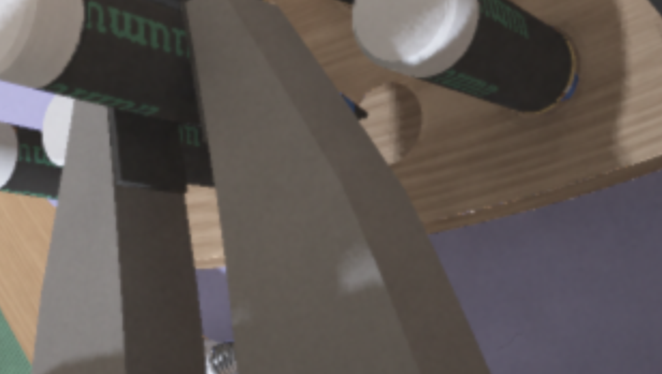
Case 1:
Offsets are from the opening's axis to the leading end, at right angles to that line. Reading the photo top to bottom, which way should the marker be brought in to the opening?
Toward the bottom
